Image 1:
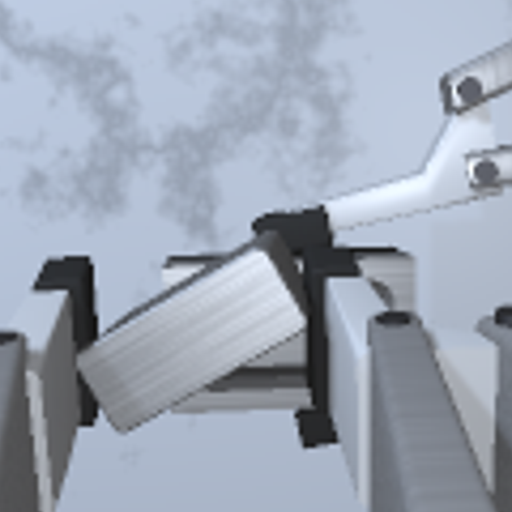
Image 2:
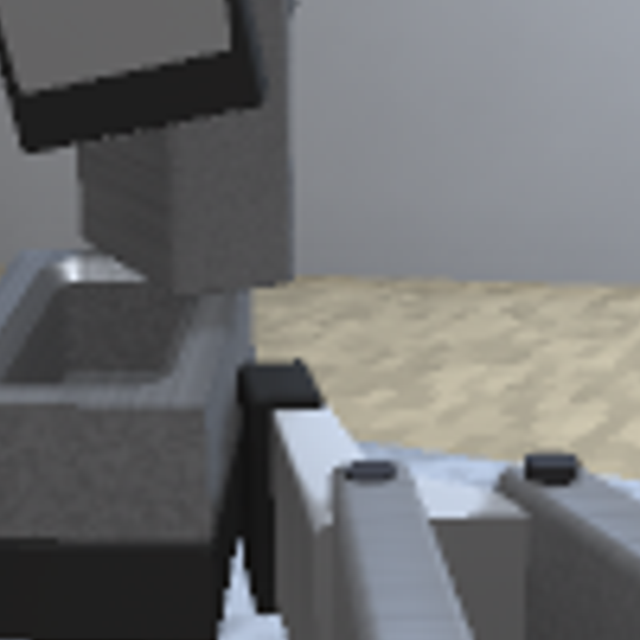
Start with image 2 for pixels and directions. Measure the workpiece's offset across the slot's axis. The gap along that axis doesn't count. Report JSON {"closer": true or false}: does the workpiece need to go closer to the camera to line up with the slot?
{"closer": true}
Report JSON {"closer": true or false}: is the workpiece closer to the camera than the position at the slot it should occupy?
{"closer": false}
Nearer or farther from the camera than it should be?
farther
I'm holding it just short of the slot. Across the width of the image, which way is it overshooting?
To the right.
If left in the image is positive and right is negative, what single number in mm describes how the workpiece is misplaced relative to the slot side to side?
-9.2 mm
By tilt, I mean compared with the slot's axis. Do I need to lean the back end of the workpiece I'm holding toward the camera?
Yes.
